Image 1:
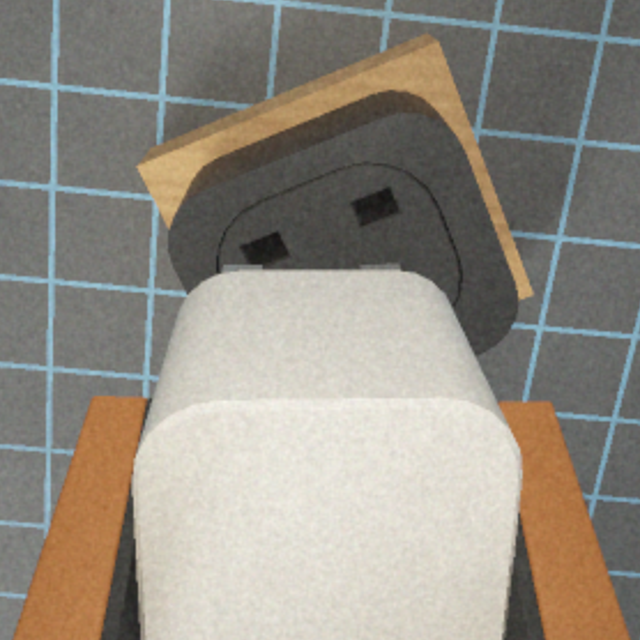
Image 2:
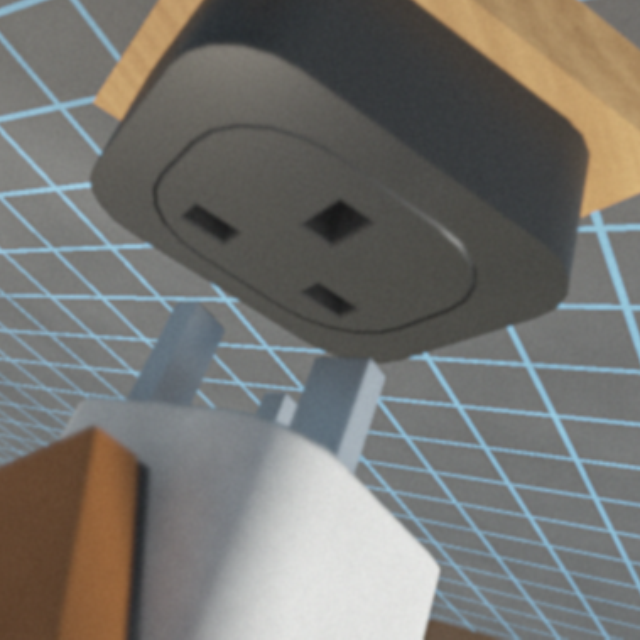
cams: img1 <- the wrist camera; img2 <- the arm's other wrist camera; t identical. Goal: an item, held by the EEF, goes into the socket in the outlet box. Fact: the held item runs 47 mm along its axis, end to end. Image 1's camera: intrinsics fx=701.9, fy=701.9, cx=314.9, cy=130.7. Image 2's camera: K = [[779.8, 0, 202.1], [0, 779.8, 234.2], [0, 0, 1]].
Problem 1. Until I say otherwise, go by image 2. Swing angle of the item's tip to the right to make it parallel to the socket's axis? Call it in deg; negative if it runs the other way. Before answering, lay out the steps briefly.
Tip at [302, 362]
30 mm back along its center line: [212, 589]
If it were straight, that would be at [220, 594]
The difference has a component of 9.1 px to the left
At about 9.11 px/mm, that's 9.1 / 9.11 = 1.0 mm
Its tail end leans asin(1.0 / 30) = 2° that way, so its tip points to the right
=> -2
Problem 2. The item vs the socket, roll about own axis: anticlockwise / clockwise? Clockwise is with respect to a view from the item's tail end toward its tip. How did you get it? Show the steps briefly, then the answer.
Across its tip, its midline runs from [236, 359] to [379, 364]
Matched to the socket, that would run from [259, 378] to [354, 343]
So it's rolled about 24° clockwise
=> clockwise
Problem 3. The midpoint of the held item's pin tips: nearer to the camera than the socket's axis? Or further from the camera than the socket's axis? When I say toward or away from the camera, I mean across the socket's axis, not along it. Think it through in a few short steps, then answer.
Image 2: tip at [302, 362], socket at [304, 243]
Image 1: tip at [310, 327], socket at [340, 273]
Let g be the gap along the axis, d the offset away from image 2's camera, and s the offset to the right in image 2
s ≈ 5.2 mm
In image 2 it looks 14.7 mm out along the axis: 0.84 g + 0.54 d - 0.02 s = 14.7
In image 1 it looks 8.3 mm out along the axis: 0.44 g - 0.67 d + 0.59 s = 8.3
Solving: g = 15.9 mm, d = 2.6 mm
=> further
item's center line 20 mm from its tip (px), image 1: [316, 401]
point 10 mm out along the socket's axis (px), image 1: [342, 299]
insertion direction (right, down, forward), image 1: [-0.01, -0.25, 0.97]
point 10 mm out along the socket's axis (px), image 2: [281, 302]
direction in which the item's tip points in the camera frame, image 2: [0.40, -0.76, 0.51]
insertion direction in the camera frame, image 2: [0.37, -0.78, 0.50]
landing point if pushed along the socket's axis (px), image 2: [336, 265]
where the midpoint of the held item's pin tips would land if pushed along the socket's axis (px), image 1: [310, 283]
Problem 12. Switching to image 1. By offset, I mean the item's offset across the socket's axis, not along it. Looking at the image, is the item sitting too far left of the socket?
Yes
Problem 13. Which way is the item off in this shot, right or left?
It's off to the left.
